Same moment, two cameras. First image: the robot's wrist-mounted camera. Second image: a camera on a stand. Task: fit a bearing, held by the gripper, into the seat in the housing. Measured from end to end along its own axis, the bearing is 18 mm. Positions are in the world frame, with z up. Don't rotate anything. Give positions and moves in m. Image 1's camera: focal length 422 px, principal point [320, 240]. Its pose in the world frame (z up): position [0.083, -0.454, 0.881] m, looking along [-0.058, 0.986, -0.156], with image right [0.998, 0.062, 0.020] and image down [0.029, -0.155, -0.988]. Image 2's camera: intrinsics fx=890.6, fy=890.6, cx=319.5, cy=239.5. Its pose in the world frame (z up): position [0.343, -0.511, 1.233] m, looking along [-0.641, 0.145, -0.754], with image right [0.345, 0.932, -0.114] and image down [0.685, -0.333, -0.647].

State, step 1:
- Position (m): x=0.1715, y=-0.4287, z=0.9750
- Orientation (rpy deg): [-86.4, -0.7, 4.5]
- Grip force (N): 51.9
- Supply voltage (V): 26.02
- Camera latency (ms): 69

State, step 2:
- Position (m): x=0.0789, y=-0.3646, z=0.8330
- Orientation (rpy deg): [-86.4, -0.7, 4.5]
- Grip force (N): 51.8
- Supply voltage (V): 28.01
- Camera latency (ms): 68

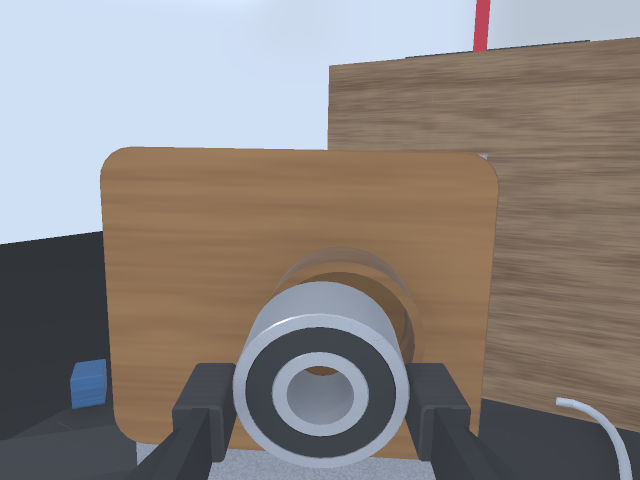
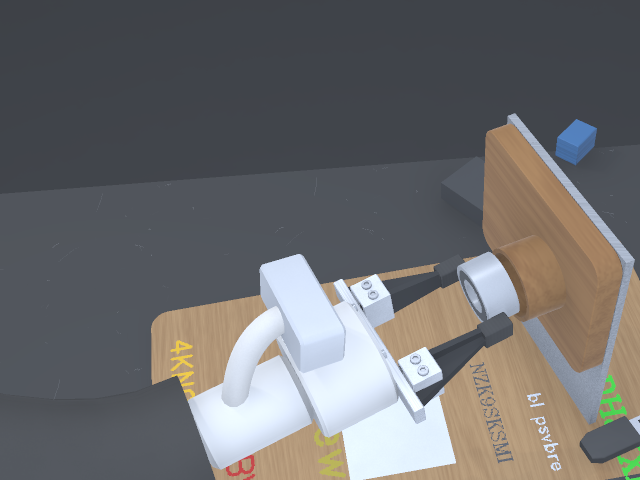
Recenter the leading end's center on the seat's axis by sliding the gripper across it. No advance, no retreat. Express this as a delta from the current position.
x=0.0043, y=0.0000, z=0.0011
